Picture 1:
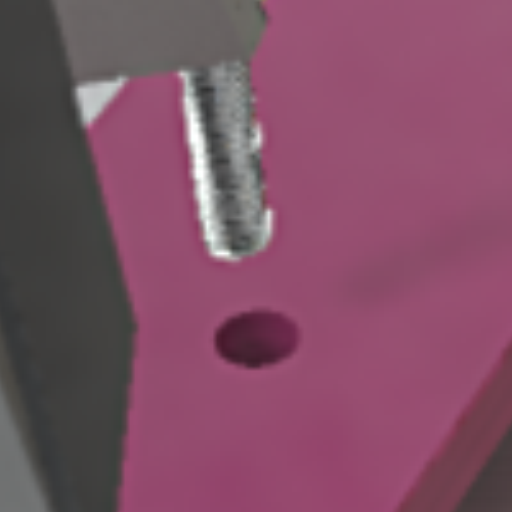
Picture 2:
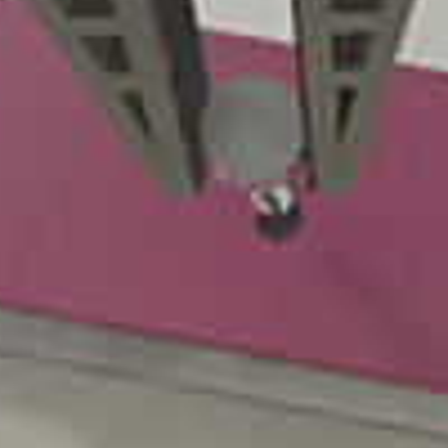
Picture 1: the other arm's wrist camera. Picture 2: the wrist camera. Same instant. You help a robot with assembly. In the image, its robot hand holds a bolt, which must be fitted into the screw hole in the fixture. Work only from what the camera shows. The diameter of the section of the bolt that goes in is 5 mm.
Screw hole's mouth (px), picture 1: (257, 338)
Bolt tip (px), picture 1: (237, 239)
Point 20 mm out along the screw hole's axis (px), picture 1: (231, 132)
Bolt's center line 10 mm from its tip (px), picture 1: (224, 133)
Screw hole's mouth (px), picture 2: (278, 217)
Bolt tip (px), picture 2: (273, 195)
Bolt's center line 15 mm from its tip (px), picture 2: (263, 164)
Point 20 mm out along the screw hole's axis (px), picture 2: (266, 179)
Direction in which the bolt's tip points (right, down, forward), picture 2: [0.01, 0.26, 0.97]
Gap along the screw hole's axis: 10 mm
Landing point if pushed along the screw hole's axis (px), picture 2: (278, 213)
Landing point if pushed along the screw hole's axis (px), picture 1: (249, 337)

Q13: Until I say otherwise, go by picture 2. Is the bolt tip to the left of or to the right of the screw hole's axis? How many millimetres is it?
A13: 0 mm
